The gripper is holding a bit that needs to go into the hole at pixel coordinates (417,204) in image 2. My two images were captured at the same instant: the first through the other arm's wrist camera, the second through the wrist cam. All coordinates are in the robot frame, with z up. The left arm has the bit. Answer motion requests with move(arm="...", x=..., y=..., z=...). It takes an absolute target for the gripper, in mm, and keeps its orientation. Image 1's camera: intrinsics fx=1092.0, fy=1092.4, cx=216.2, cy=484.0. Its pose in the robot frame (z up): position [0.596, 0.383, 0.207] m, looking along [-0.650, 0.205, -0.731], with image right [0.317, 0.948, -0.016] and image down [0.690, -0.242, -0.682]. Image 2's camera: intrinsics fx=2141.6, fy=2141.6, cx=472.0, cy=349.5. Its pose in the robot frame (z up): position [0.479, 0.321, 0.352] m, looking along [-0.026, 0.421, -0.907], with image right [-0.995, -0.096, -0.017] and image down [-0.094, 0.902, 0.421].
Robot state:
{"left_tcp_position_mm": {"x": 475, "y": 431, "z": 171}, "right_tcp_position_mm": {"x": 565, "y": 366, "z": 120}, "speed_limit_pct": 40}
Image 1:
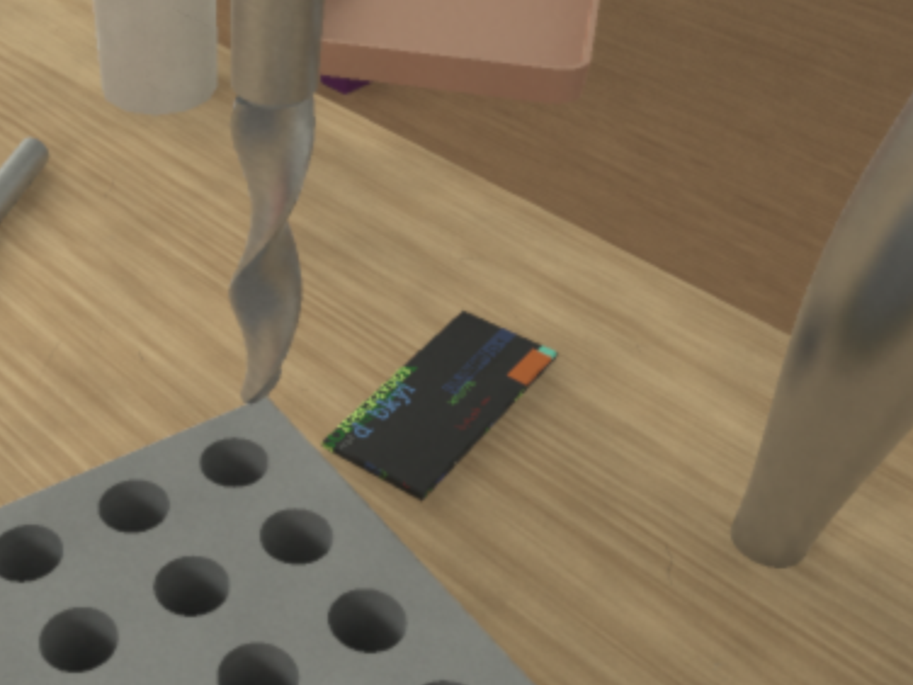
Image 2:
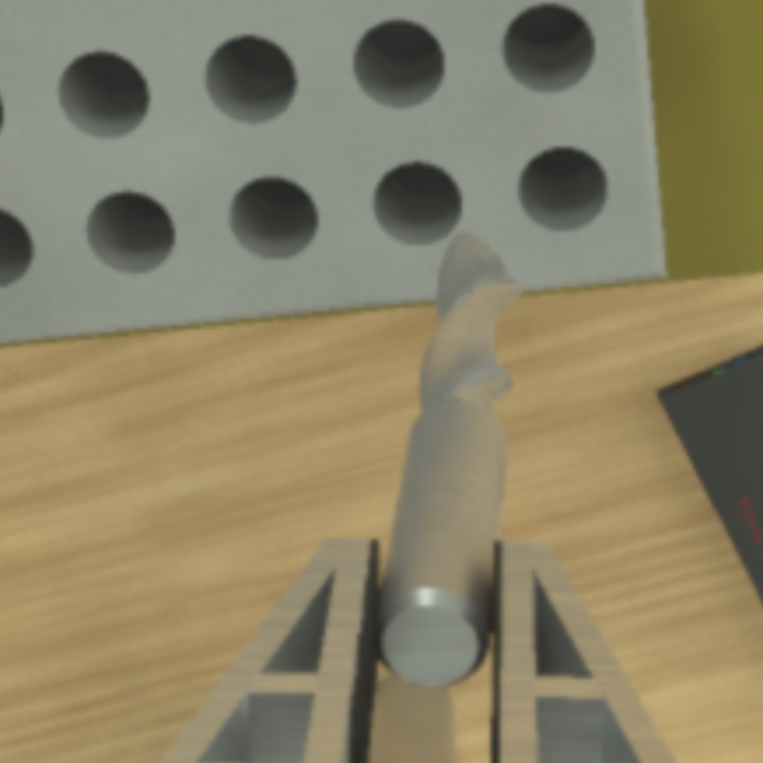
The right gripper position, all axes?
{"x": 565, "y": 366, "z": 120}

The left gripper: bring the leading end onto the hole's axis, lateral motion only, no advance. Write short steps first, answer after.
Now at {"x": 475, "y": 431, "z": 171}
Move by {"x": 10, "y": 4, "z": 0}
x: 475 + 10 = 485
y: 431 + 4 = 435
z: 171 + 0 = 171
Answer: move(arm="left", x=485, y=435, z=171)
